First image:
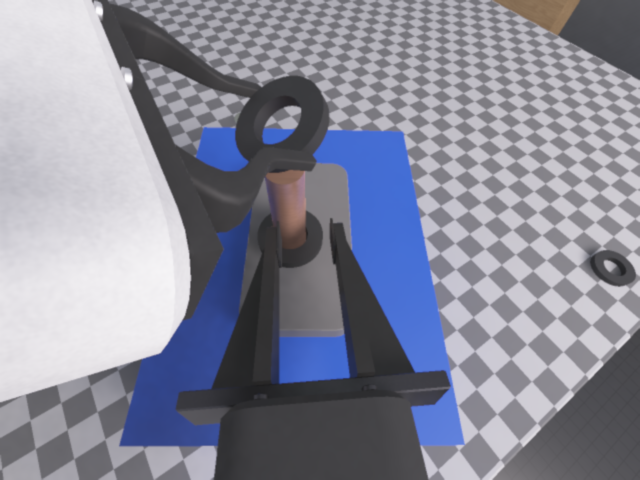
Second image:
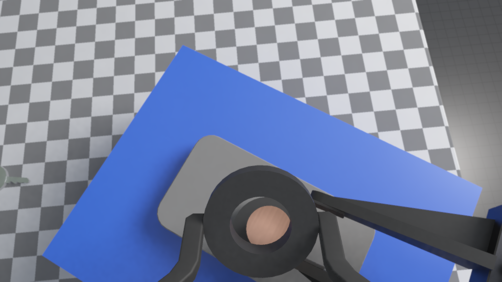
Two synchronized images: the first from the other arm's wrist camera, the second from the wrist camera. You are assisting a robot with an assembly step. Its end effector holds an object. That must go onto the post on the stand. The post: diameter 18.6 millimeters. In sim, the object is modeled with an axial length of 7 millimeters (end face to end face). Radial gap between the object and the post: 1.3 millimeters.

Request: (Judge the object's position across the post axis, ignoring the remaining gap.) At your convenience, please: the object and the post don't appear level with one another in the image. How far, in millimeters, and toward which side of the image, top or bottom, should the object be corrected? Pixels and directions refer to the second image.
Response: Toward the bottom, 3 mm
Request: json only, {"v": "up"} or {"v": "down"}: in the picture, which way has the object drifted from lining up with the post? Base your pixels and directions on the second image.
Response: {"v": "up"}
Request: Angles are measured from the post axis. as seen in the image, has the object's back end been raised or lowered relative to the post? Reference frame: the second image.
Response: it's been lowered.
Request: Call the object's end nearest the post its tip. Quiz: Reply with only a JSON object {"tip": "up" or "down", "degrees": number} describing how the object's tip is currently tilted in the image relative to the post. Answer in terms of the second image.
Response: {"tip": "up", "degrees": 28}
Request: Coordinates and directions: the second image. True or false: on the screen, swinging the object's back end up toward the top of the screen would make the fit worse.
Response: False
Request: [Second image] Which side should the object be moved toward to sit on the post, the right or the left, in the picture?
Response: right
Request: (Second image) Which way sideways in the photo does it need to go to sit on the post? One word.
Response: right
